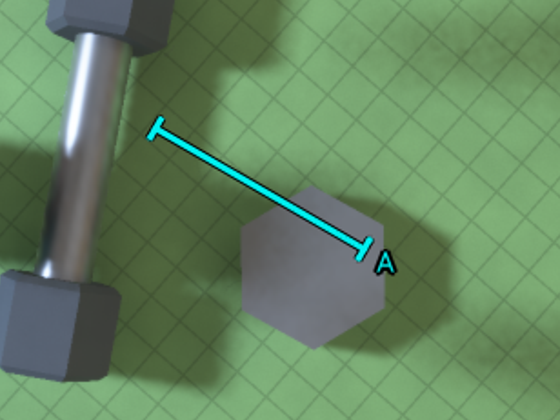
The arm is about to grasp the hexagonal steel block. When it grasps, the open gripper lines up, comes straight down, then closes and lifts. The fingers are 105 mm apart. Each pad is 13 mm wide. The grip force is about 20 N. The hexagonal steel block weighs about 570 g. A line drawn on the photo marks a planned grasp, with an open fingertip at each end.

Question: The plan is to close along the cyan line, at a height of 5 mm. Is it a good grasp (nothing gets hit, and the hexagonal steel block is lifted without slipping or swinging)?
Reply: No
